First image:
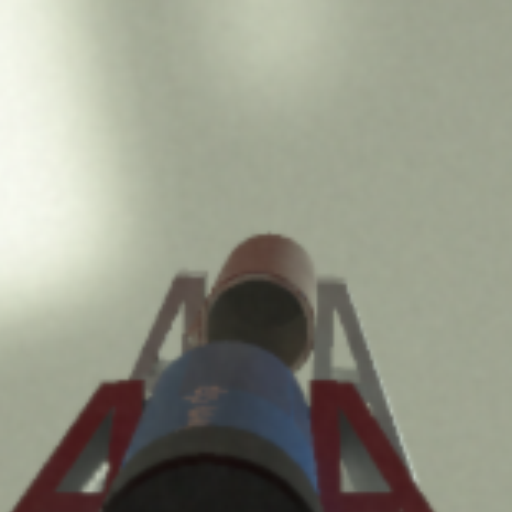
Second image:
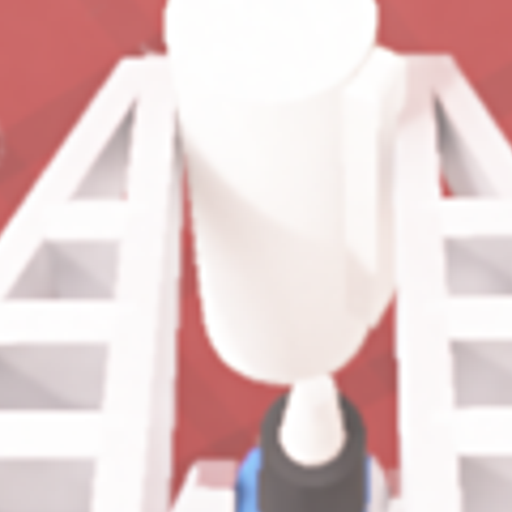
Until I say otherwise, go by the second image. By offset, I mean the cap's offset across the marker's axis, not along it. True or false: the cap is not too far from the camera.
False
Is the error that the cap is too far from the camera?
Yes
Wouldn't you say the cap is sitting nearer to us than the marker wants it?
No
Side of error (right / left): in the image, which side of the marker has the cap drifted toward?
Left
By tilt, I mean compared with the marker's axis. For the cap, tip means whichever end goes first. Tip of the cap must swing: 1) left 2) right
1
